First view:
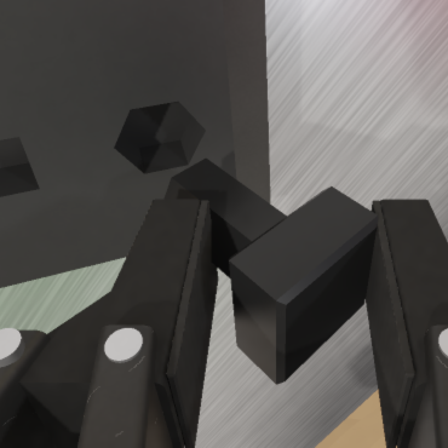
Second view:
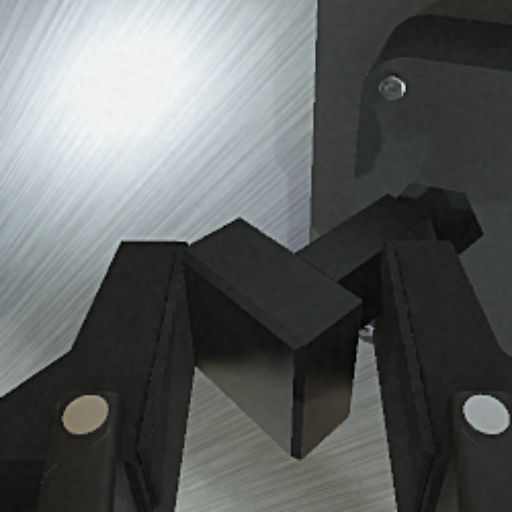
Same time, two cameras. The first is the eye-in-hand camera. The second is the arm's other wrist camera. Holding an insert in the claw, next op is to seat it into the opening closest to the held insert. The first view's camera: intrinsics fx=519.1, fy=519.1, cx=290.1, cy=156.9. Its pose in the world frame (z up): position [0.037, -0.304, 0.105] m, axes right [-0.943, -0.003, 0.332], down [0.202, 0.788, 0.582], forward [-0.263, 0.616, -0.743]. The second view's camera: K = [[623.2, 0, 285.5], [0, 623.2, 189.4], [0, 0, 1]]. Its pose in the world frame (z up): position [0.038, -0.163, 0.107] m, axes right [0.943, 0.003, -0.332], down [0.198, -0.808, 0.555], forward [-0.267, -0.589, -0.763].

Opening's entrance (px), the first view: [160, 138]
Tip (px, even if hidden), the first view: [190, 192]
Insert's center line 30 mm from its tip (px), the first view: [295, 276]
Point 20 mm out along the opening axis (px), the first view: [176, 198]
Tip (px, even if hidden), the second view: [405, 236]
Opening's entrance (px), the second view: [431, 223]
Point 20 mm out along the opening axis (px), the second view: [412, 295]
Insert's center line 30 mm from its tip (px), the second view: [279, 327]
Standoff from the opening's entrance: 13 mm
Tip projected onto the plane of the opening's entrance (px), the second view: [417, 195]
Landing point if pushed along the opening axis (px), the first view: [179, 157]
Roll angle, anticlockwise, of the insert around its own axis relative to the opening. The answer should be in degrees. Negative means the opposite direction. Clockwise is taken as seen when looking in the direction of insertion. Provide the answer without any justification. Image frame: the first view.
0
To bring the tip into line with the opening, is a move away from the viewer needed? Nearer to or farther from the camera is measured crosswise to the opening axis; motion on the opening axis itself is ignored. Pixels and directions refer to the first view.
No
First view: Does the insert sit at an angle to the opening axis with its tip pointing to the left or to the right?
Left
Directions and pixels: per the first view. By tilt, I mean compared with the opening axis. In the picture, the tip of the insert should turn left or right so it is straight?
right
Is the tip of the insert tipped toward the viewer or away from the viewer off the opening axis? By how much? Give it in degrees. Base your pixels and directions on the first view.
Toward, 4 degrees
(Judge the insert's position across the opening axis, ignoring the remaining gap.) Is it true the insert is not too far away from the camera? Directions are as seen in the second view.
Yes
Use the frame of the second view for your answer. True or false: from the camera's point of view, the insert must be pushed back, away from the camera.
True
